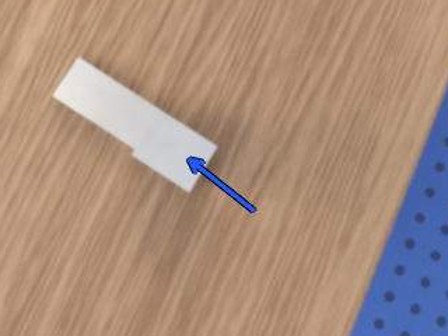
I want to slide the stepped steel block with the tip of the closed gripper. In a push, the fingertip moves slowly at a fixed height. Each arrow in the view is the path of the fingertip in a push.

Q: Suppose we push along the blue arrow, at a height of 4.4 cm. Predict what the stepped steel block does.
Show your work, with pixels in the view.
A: The push goes from [253, 209] to [190, 160].
In the view, it goes mostly left.
The center of mass is at [154, 134].
The push's line passes through the center of mass.
Pushing left, through the center of mass, slides it with almost no turn.
Answer: It slides along with almost no turn.
